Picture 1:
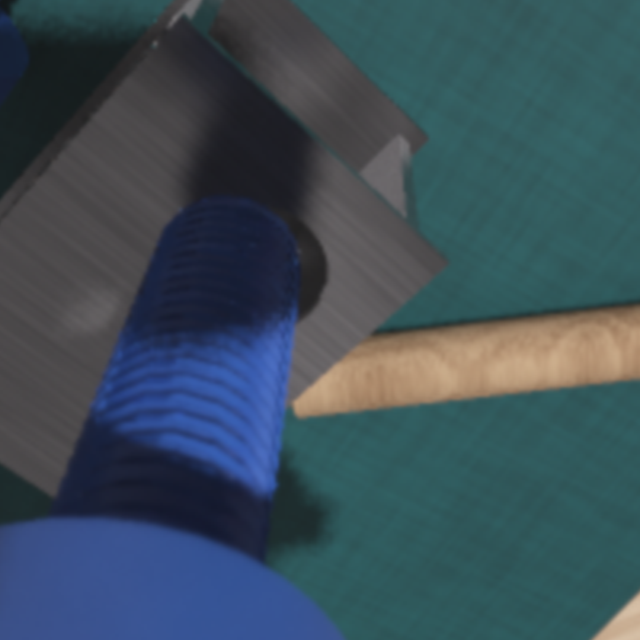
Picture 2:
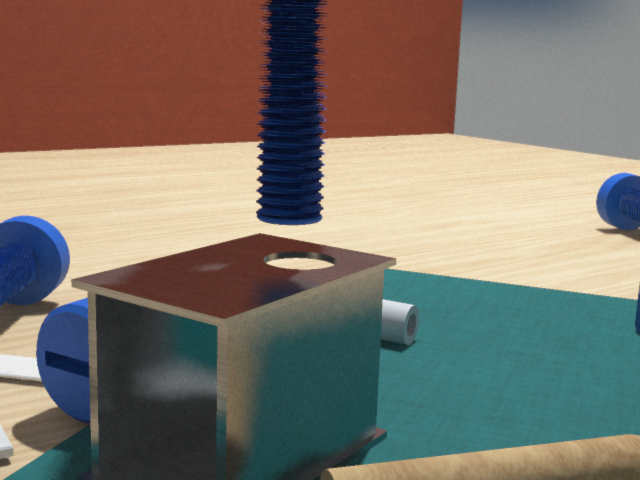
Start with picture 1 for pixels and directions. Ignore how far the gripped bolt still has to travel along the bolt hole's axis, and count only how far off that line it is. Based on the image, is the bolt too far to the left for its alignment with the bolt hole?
Yes
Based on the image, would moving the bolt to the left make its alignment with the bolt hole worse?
Yes
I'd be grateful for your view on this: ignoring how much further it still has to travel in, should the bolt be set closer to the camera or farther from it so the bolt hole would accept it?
farther
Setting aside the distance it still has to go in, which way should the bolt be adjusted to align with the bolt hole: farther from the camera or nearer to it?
Farther
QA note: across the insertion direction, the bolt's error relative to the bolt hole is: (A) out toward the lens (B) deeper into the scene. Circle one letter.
A
